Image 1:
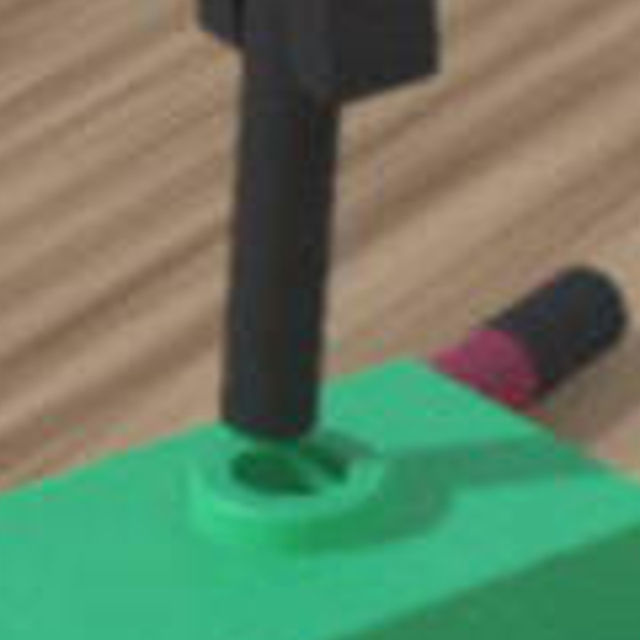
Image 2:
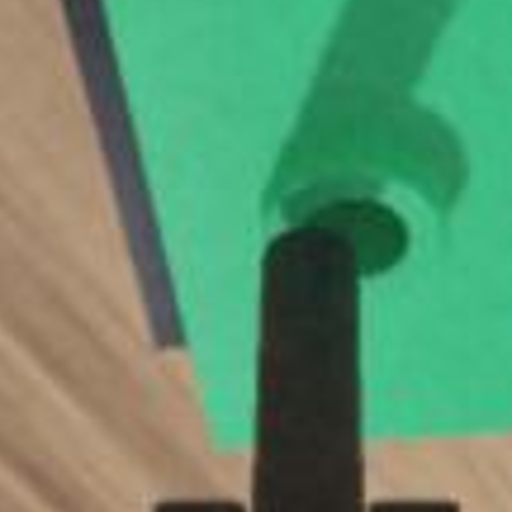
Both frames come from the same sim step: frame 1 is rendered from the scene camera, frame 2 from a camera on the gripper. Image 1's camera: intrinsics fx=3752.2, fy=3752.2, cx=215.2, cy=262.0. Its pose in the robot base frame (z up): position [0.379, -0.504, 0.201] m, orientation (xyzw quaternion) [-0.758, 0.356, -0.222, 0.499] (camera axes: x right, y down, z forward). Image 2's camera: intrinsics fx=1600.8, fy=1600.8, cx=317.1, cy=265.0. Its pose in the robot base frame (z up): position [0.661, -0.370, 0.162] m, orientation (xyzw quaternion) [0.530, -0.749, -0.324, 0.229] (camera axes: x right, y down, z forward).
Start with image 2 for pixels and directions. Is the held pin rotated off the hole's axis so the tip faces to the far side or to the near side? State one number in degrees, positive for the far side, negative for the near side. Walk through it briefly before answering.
If it were straight, the held pin would be seen about 47° from end-on
It's seen about 41° from end-on
Its rear end leans 47 - 41 = 6° to the near side, so its tip points to the far side
Final answer: 6
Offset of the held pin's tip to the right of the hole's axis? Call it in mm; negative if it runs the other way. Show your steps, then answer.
Tip at [309, 259], hole at [354, 240]
Gap along the axis ≈ 2.2 mm
Pushed straight in, it lands at [309, 239]
Its miss has a component of 44.6 px left
Scale that way ≈ 12.56 px/mm
Offset = 44.6 / 12.56 = 3.6 mm
Final answer: -3.6
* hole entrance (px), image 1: [290, 468]
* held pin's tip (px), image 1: [268, 424]
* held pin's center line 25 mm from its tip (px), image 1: [289, 112]
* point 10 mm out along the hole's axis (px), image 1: [289, 348]
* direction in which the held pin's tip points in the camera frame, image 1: [-0.06, 0.93, 0.36]
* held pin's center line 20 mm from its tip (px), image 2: [308, 449]
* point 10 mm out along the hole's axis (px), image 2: [356, 335]
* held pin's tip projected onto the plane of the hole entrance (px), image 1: [268, 450]
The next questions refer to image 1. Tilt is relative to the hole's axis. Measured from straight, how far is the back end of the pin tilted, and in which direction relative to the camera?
3°, away from the camera
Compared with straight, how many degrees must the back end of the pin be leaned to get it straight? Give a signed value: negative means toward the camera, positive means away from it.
-3°
